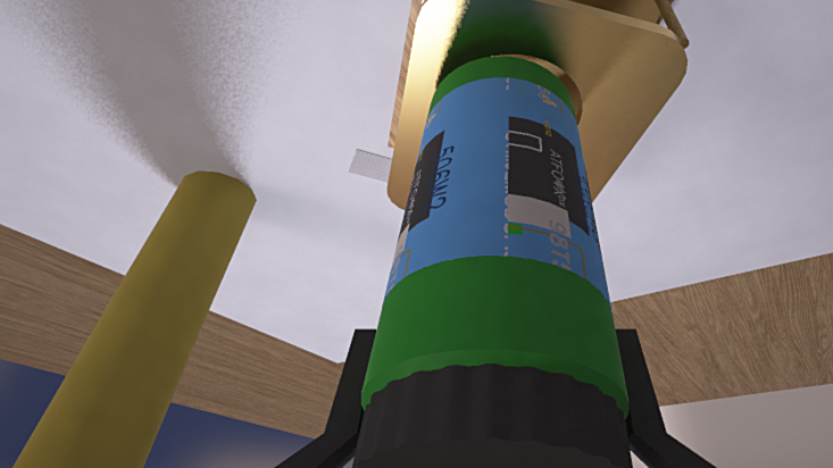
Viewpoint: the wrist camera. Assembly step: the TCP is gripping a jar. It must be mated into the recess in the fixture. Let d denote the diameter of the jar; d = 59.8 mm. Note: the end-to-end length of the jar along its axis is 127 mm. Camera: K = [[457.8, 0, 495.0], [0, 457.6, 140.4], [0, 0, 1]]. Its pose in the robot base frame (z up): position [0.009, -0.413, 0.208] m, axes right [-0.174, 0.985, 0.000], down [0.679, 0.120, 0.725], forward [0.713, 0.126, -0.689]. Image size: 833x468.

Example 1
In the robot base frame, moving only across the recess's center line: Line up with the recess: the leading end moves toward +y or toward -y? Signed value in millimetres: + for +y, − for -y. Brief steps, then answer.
Move to the right ≈ 3.4 mm, along [-0.21, 0.98, 0.00]
Move away from the viewer ≈ 5.7 mm, along [0.98, 0.21, 0.00]
y: 3.4 × 0.98 + 5.7 × 0.21 = 4.5 mm
=> 4.5
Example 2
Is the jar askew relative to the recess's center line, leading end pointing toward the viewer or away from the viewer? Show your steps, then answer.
If it were straight, the jar would be seen about 44° from end-on
It's seen about 36° from end-on
Its tail end leans 44 - 36 = 8° toward the viewer, so its leading end points away from the viewer
=> Away
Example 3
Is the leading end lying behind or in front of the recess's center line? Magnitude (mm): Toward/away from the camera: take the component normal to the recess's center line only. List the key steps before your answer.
Leading end at (501, 117), recess at (509, 114)
Gap along the axis ≈ 8.1 mm
Pushed straight in, it lands at (501, 104)
Its miss has a component of 9.7 px toward the viewer
Scale that way ≈ 1.7 px/mm
Offset = 9.7 / 1.7 = 5.7 mm
=> In front, 5.7 mm
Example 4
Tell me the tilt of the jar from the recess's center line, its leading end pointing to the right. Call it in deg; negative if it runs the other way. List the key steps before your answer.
Leading end at (501, 117)
50 mm back along its center line: (499, 206)
If it were straight, that would be at (503, 218)
The difference has a component of 3.2 px to the left
At about 2.97 px/mm, that's 3.2 / 2.97 = 1.1 mm
Its tail end leans asin(1.1 / 50) = 1° that way, so its leading end points to the right
=> 1
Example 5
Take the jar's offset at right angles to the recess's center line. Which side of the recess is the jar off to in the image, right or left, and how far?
Left, 3.4 mm
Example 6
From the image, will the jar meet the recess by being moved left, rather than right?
No
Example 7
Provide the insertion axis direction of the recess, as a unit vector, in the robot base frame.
[0.00, 0.00, -1.00]
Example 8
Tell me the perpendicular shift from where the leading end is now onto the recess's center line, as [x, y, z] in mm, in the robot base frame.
[4.8, 4.5, 0.0]
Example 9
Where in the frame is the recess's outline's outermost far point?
(510, 161)
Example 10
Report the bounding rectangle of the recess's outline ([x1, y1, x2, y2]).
[437, 55, 582, 161]
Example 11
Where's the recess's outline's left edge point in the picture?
(438, 115)
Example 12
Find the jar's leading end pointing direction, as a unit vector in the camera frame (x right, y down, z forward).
[0.03, -0.63, 0.77]
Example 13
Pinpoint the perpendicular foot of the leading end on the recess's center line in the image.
(510, 127)
